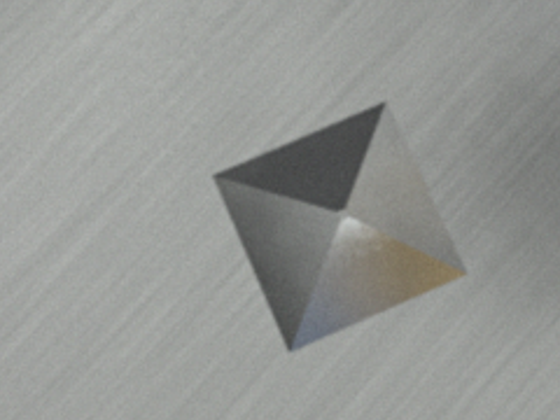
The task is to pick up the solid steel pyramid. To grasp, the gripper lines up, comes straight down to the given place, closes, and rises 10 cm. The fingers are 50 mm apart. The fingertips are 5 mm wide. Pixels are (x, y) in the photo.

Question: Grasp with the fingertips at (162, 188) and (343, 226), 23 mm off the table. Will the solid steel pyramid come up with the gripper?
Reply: No.
